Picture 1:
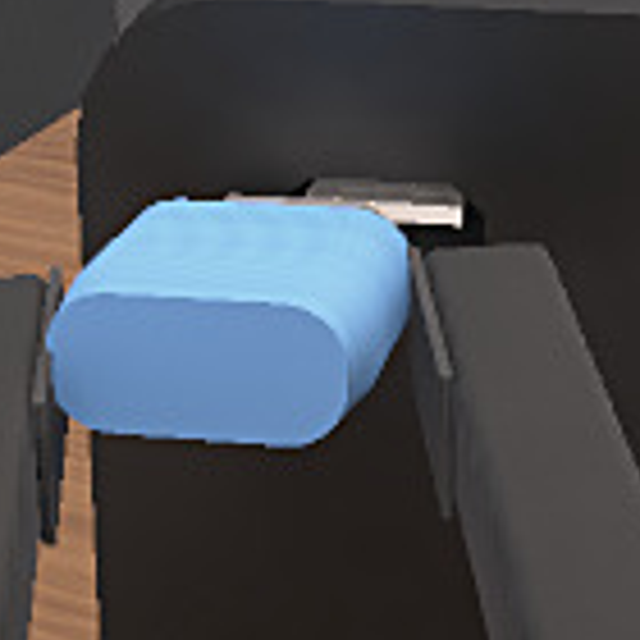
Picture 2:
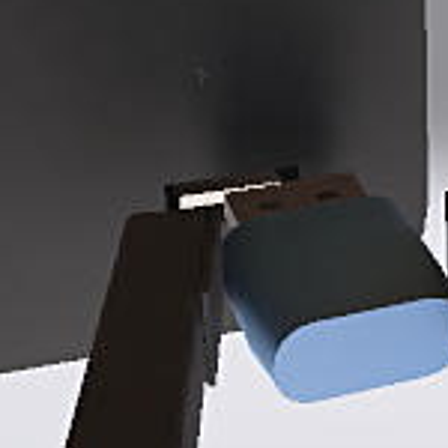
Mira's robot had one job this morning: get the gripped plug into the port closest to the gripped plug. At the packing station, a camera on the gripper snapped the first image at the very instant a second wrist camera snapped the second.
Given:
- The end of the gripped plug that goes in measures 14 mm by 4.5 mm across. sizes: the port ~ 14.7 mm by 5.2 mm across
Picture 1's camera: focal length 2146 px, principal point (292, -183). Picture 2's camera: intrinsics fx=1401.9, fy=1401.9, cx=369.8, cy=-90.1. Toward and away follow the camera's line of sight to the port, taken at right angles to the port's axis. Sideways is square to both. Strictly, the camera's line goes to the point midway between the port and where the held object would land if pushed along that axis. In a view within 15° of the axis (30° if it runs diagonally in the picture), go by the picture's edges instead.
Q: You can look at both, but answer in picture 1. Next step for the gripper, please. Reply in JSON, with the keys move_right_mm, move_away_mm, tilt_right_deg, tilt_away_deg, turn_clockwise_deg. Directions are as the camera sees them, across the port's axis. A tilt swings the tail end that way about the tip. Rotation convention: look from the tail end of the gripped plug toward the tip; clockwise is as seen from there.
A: {"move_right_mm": 4.8, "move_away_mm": -2.2, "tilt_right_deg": 4, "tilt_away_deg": 6, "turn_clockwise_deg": 1}
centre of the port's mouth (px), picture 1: (380, 216)
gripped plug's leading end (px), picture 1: (299, 228)
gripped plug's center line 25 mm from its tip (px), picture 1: (205, 354)
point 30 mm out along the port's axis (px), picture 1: (293, 427)
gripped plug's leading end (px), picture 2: (287, 199)
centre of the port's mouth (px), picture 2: (233, 197)
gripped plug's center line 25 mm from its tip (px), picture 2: (363, 335)
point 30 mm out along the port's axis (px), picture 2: (308, 330)
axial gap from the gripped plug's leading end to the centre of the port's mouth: 3 mm
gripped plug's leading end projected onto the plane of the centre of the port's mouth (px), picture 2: (281, 189)
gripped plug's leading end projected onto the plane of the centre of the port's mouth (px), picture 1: (307, 213)
